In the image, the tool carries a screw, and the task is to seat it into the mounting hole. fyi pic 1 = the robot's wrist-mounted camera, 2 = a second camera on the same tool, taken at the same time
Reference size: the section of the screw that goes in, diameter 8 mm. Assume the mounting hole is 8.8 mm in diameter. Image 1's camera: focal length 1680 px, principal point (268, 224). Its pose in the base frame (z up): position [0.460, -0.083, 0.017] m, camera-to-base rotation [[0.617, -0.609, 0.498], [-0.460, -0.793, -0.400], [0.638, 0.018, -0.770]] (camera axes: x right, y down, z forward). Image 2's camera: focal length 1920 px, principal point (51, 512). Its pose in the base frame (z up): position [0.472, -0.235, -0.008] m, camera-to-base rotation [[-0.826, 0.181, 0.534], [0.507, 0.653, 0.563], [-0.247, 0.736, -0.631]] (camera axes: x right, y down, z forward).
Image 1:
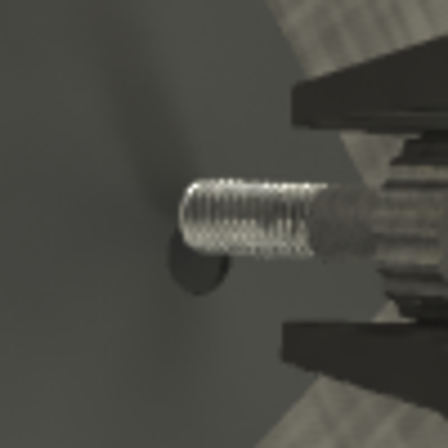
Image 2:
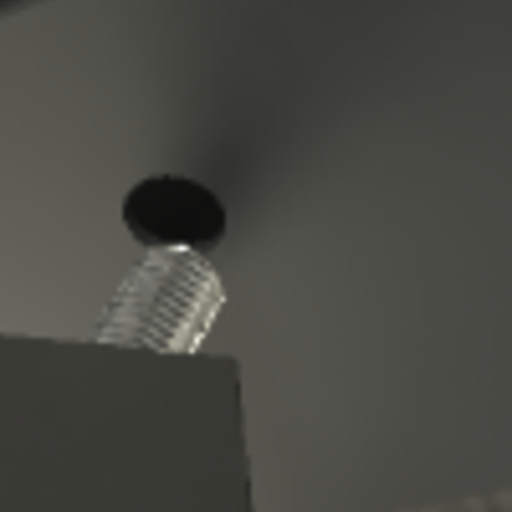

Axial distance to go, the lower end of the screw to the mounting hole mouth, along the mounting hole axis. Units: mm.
2.6 mm
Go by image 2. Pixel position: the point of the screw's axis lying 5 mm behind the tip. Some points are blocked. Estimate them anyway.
(158, 316)
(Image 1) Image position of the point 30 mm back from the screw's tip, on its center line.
(430, 228)
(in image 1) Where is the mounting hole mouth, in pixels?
(200, 255)
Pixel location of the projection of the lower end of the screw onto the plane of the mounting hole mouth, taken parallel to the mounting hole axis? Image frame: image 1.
(187, 215)
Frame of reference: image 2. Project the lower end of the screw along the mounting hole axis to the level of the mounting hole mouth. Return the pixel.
(186, 260)
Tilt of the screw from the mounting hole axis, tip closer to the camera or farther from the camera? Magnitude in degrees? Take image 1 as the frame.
Closer, 10°
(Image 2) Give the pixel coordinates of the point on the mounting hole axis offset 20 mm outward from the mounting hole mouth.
(120, 383)
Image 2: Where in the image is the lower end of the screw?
(180, 280)
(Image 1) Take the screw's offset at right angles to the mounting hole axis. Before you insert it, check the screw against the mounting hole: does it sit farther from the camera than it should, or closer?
Closer
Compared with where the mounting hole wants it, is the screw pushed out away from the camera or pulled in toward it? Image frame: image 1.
Pulled in
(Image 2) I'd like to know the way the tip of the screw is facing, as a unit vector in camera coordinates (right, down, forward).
[0.40, -0.67, 0.63]
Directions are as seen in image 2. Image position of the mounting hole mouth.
(174, 217)
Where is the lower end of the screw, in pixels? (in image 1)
(202, 216)
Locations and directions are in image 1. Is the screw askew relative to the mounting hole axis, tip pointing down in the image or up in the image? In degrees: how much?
Up, 1°
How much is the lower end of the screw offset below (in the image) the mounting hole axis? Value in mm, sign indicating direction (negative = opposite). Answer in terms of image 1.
-4.2
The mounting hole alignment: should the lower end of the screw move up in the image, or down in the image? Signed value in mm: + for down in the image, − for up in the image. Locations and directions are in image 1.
4.2
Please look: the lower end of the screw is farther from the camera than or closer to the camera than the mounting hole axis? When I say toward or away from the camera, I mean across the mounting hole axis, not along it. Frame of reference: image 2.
Farther
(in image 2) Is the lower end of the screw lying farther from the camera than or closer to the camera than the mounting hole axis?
Farther
